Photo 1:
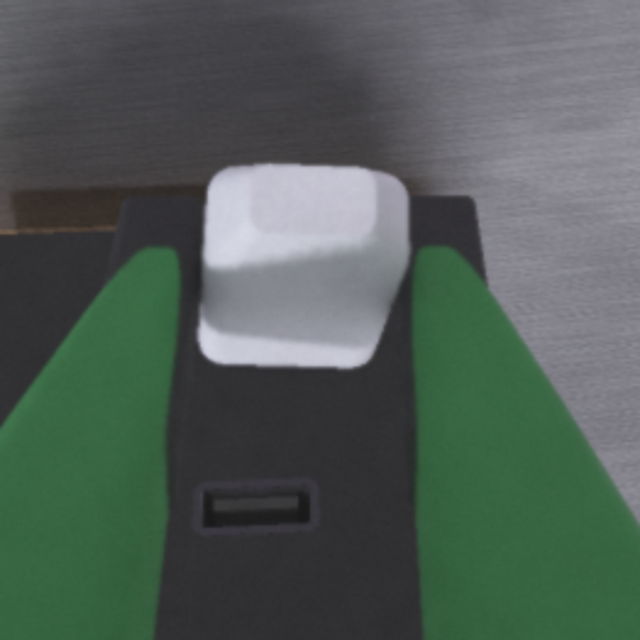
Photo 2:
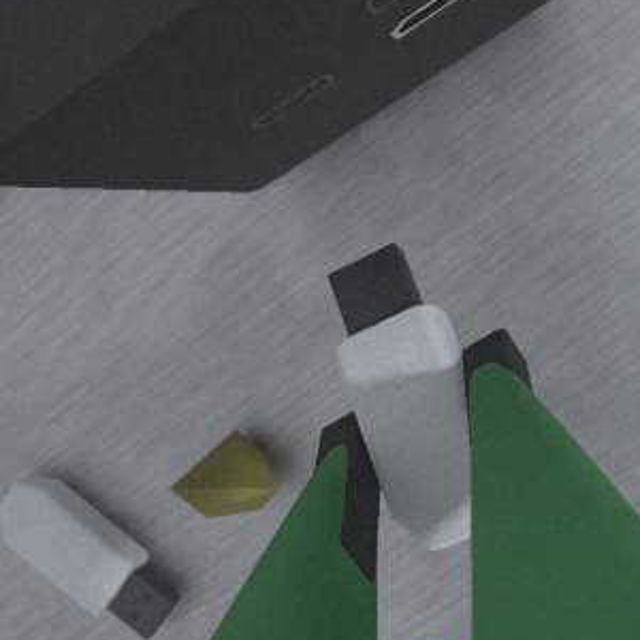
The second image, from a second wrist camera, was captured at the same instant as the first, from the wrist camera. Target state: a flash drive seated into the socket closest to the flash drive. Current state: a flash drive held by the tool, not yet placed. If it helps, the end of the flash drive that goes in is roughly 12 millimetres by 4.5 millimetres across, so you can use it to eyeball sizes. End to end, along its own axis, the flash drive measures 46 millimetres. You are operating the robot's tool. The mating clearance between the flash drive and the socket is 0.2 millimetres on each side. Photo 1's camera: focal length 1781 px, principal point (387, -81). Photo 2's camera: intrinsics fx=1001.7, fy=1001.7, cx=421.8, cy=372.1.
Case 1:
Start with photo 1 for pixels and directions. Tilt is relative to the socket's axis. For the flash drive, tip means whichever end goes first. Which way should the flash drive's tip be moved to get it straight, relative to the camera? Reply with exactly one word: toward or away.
toward

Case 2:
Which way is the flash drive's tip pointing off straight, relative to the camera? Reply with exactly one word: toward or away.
away

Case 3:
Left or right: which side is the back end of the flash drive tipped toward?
Right

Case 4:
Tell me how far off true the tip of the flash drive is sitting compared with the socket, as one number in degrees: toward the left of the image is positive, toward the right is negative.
3.5°

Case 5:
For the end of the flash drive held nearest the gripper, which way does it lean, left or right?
right

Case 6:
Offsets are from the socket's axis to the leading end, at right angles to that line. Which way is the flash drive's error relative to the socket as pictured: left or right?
Right

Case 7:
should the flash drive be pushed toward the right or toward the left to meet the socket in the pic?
toward the left

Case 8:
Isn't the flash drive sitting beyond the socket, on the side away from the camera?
Yes
